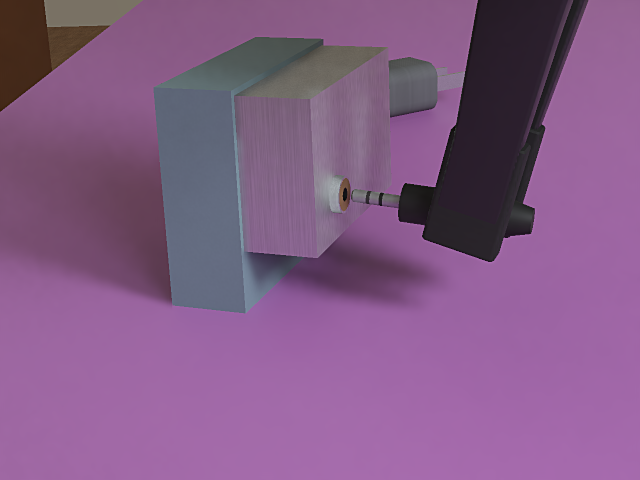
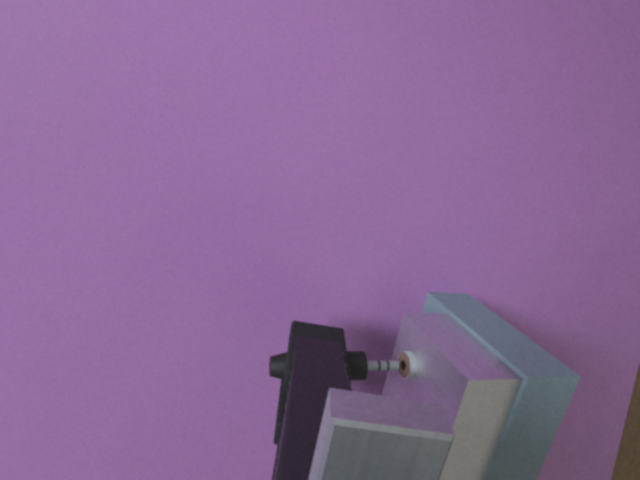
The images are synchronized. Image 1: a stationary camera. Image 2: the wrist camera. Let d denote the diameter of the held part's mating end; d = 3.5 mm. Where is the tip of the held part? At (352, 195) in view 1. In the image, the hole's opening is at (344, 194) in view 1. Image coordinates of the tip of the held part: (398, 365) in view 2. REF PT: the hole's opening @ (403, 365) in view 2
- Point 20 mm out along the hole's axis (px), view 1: (416, 199)
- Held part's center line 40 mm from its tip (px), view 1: (499, 216)
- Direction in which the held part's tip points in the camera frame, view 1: [-0.96, -0.15, 0.25]
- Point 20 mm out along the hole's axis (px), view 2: (355, 365)
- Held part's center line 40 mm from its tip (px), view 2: (293, 366)
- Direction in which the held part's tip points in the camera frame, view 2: [0.98, 0.06, 0.21]
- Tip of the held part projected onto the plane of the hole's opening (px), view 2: (403, 365)
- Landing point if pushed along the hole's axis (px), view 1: (344, 194)
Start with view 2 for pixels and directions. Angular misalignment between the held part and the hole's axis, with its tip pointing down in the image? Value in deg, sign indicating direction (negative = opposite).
0
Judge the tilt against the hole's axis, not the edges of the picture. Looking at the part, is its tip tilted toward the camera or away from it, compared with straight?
toward
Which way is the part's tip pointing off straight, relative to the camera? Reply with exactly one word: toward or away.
toward
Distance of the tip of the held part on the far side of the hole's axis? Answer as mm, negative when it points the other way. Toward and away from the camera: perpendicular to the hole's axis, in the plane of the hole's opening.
0
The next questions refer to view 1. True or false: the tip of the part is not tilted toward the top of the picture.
False
